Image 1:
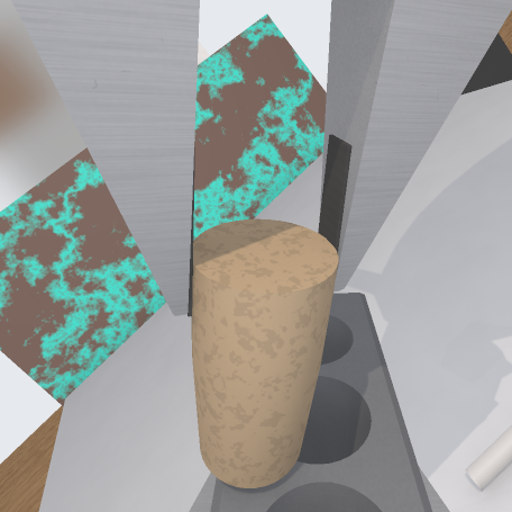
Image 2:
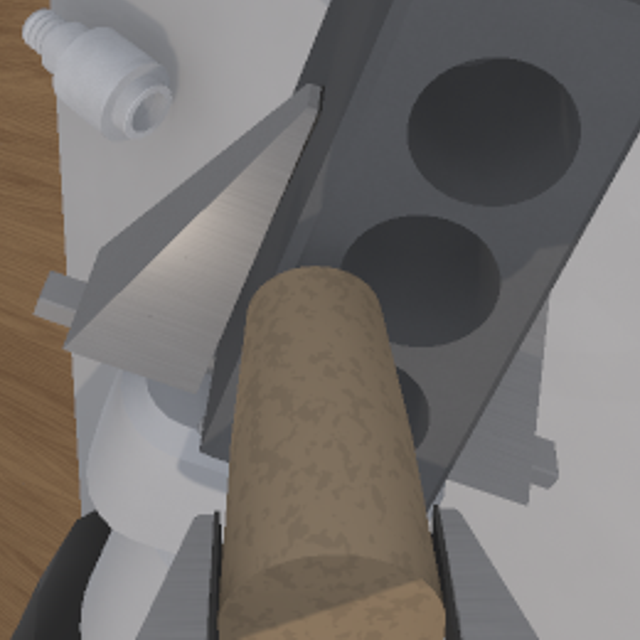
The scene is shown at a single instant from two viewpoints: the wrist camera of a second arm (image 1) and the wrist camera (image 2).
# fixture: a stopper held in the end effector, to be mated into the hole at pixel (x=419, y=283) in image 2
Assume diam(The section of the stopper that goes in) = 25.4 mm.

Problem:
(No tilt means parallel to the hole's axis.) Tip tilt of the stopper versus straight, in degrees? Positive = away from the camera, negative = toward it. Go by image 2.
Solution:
-5°
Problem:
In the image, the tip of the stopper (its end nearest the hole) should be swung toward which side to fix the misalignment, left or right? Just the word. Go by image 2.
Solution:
right
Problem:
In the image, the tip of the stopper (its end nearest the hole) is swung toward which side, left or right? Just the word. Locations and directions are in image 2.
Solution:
left
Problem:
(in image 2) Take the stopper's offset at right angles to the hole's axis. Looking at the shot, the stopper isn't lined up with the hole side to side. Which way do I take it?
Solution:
Right
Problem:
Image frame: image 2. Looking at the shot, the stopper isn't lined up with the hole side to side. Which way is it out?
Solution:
Left
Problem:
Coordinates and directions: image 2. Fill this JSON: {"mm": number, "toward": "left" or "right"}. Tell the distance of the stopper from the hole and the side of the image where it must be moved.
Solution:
{"mm": 17.0, "toward": "right"}
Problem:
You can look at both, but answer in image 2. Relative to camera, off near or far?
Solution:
Far
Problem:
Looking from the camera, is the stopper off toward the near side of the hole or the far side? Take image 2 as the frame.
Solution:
Far side
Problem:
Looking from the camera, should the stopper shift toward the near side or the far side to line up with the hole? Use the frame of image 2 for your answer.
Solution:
Near side
